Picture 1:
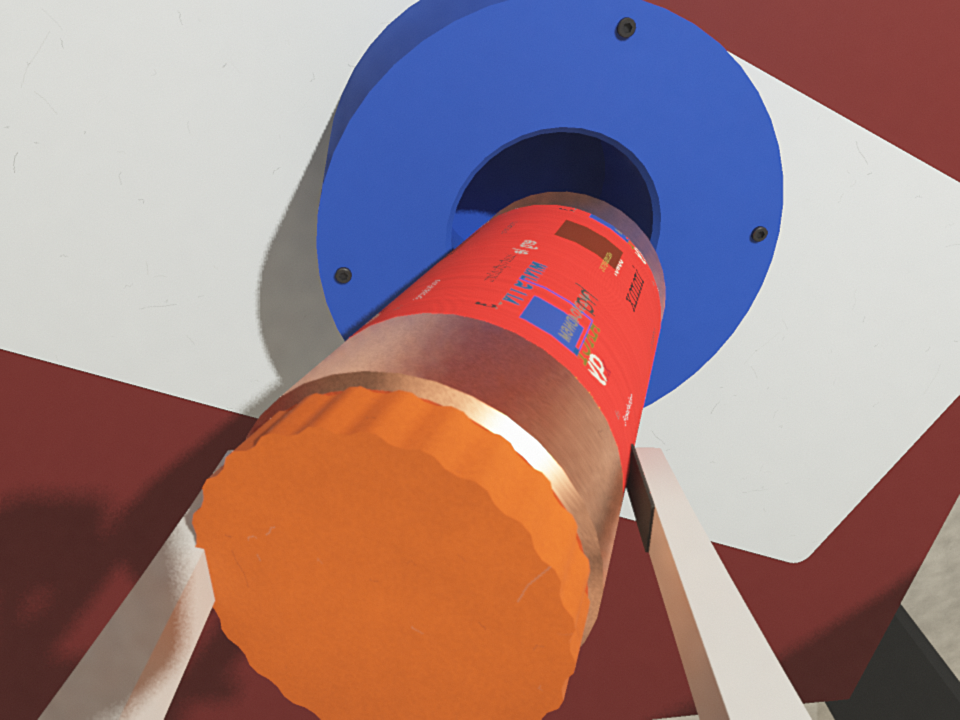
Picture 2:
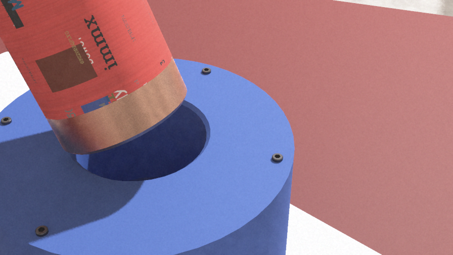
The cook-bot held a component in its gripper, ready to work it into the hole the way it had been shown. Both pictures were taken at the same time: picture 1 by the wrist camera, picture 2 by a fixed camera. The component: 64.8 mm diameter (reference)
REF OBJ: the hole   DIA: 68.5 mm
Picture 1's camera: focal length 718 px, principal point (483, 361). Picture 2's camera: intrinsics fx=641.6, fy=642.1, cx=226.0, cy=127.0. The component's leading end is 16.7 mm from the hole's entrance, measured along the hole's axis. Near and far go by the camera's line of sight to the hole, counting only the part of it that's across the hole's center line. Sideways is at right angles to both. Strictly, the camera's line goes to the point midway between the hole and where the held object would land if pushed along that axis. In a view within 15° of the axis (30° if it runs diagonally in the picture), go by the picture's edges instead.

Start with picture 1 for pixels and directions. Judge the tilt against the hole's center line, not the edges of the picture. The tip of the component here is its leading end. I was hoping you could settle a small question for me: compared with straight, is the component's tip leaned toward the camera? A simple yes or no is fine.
No

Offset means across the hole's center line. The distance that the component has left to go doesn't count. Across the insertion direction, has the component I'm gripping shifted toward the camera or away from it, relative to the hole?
It has shifted away from the camera.

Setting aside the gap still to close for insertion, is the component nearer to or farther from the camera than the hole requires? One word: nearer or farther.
farther

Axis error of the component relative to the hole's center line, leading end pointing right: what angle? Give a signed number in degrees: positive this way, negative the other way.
+18
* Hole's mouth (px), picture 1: (554, 238)
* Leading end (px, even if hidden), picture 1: (562, 291)
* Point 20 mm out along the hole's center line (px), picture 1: (568, 263)
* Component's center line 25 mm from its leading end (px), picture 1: (545, 320)
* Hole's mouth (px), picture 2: (139, 133)
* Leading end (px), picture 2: (126, 119)
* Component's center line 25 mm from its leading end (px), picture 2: (103, 73)
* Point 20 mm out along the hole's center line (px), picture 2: (135, 100)
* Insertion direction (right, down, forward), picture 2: [0.00, 0.79, 0.61]
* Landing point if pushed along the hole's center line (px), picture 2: (129, 146)
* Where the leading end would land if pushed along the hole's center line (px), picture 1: (551, 269)

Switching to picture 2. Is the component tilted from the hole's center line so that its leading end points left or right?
Right

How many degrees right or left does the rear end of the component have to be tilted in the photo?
19° right.
